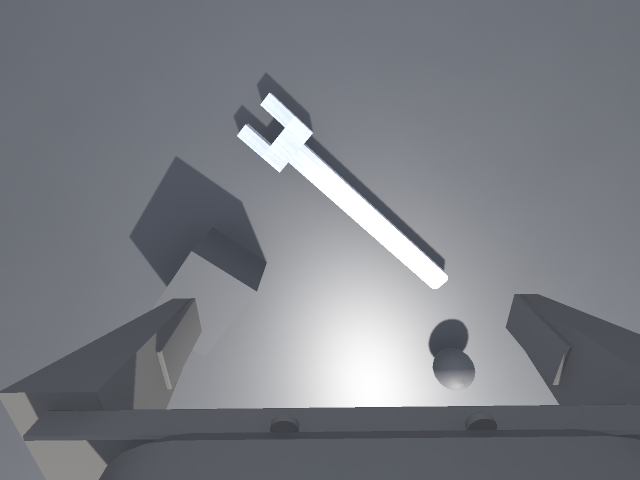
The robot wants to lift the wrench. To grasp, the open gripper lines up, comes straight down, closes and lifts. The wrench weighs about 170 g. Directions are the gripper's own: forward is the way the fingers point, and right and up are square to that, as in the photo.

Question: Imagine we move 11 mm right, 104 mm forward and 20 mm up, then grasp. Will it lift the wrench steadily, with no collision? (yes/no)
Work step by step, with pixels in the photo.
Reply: Open fingertips: [271, 182] and [440, 180]
Their height above the table: 13 mm
Way in: clear.
Between the pads: nothing. They close 5 mm short of it.
Answer: no

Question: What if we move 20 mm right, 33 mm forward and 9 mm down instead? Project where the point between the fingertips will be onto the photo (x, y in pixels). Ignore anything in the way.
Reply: [392, 283]

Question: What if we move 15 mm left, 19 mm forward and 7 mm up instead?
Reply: [308, 267]

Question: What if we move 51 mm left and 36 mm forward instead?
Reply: [226, 264]

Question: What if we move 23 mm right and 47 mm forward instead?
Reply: [393, 251]
